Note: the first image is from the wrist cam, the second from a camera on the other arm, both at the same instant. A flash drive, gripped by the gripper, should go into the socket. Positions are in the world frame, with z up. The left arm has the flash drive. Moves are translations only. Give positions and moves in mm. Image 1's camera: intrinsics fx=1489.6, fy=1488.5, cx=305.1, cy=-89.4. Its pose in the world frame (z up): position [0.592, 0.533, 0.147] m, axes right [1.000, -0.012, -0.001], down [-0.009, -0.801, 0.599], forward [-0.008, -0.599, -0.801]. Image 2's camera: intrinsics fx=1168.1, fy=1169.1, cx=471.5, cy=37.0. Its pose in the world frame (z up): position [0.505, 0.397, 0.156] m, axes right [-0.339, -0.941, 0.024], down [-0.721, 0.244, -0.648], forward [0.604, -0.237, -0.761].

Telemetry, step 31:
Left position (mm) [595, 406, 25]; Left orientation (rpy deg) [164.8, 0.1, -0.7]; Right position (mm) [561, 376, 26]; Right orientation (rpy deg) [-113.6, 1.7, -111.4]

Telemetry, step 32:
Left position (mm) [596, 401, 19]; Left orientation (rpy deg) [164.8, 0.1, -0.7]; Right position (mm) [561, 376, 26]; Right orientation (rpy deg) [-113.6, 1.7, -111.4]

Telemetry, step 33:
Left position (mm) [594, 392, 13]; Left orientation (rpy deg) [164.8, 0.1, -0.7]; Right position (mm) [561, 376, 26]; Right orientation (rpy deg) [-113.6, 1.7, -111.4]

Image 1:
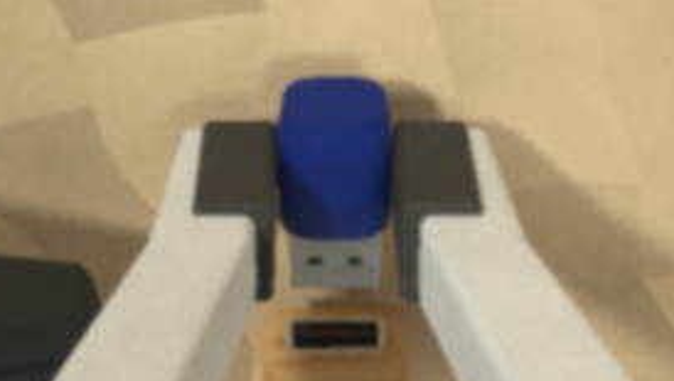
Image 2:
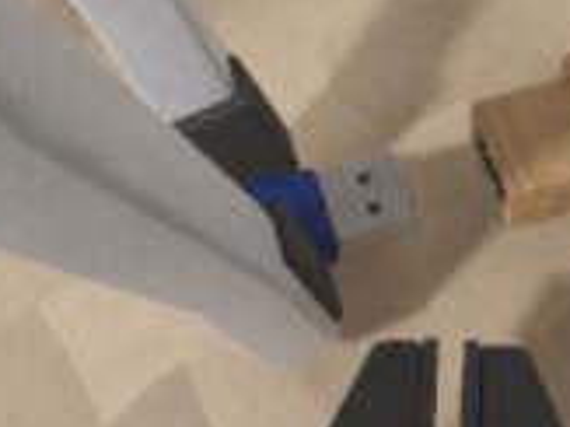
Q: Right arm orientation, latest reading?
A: [-113.6, 1.7, -111.4]

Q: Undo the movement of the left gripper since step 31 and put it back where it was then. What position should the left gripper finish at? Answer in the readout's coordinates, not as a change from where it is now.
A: [595, 406, 25]
